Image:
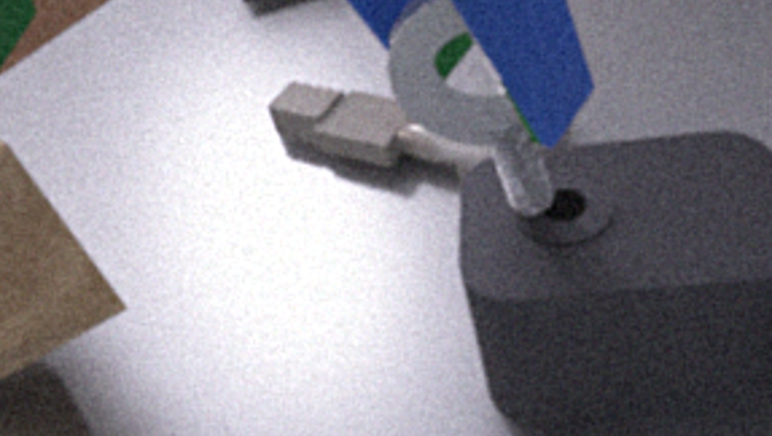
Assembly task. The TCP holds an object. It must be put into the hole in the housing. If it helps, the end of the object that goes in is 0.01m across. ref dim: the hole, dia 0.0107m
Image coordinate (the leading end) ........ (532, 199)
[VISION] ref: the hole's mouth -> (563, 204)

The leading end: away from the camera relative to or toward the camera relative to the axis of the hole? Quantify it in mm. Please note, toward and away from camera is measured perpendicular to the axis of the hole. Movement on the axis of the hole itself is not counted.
Away, 2.0 mm
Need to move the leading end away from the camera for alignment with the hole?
No
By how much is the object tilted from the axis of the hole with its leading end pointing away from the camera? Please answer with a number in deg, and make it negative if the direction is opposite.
+2
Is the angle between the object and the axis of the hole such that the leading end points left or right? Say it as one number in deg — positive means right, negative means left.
+7
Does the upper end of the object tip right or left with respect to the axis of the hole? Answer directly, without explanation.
Left
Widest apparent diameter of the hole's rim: 47 px
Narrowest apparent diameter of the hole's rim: 34 px
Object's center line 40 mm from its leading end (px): (485, 64)
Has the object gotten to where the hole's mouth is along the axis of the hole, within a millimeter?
Yes
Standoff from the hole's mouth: 1.0 mm
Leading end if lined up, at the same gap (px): (563, 201)
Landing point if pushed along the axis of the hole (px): (533, 202)
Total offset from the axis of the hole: 7.0 mm
